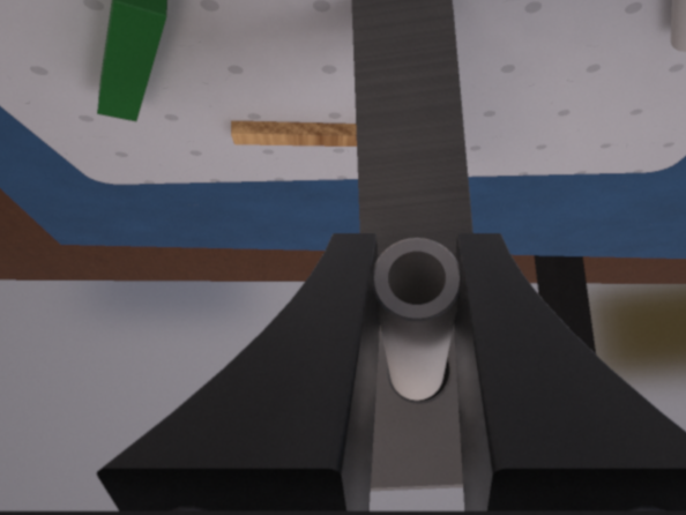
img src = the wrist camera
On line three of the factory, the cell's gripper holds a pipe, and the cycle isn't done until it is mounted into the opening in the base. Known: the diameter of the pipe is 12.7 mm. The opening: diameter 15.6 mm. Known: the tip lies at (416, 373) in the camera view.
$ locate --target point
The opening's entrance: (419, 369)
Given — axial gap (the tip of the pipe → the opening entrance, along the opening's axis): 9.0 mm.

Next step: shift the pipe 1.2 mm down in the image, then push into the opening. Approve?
No. That move goes the wrong way. Swing the pipe's back end 8° left and 10° down in the image, pivoting on its tip. Move the pipe 1.2 mm up in the image. Then push it straight in.

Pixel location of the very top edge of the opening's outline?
(419, 339)

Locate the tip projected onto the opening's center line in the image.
(414, 368)

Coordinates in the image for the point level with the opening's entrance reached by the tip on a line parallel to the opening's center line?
(421, 374)

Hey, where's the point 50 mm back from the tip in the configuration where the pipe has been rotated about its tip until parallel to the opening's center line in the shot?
(371, 359)
